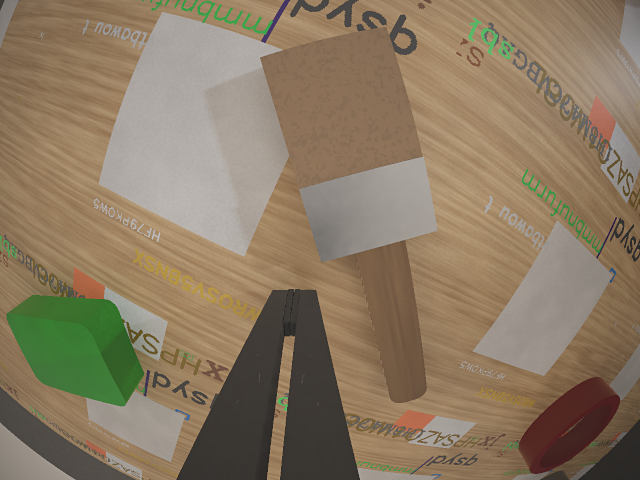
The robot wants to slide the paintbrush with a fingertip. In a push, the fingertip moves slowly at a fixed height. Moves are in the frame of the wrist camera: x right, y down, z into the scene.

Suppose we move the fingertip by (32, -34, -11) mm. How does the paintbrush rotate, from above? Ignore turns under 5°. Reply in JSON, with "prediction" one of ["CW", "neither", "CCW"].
{"prediction": "neither"}
